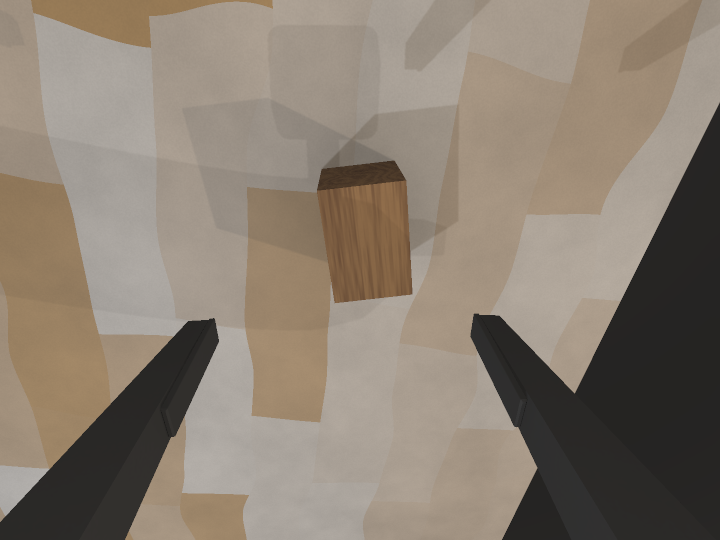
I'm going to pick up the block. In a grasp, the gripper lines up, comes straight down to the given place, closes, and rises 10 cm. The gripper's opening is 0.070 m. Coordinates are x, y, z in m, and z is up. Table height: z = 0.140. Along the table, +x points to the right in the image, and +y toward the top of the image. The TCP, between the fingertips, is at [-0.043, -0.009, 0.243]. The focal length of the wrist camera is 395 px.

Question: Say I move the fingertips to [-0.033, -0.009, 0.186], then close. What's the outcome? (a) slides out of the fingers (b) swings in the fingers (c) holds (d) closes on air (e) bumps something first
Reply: d

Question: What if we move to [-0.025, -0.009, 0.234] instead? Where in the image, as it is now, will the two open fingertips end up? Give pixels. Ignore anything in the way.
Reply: [289, 312] and [524, 308]

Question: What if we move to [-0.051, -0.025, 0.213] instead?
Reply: [228, 319] and [422, 315]

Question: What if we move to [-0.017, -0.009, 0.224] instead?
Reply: [318, 293] and [535, 289]

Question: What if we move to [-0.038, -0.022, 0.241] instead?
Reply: [245, 364] and [482, 359]
